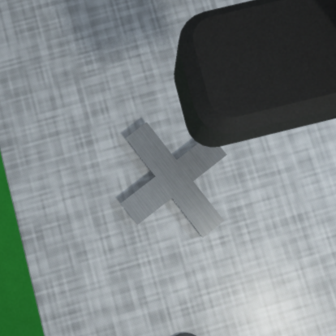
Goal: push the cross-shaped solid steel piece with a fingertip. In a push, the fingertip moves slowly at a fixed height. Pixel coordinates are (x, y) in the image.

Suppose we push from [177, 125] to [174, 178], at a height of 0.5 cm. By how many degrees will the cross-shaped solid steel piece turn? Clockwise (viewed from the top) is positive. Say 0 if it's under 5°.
0
